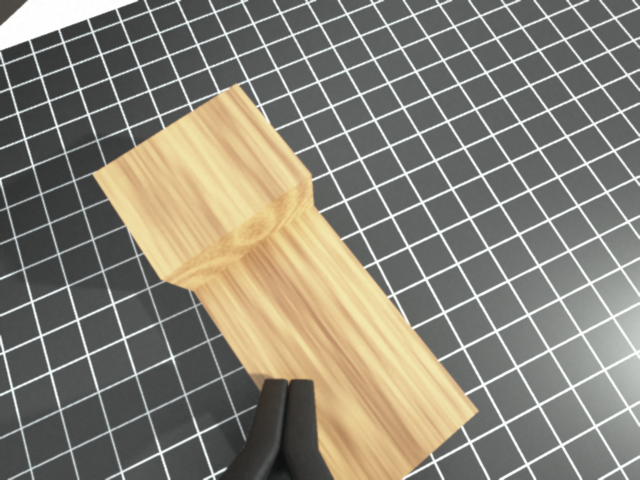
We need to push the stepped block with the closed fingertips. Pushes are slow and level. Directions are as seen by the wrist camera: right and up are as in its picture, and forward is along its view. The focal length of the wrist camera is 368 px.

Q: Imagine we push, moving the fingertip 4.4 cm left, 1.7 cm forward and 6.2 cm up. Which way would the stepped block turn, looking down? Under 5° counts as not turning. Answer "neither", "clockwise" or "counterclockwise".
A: clockwise

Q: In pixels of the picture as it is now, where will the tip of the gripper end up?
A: (168, 199)

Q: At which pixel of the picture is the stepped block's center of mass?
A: (271, 269)

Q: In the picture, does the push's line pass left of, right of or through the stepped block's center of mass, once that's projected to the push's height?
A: Left of it

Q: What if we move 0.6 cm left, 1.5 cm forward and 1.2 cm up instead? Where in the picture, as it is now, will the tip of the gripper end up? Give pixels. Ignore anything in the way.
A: (275, 342)
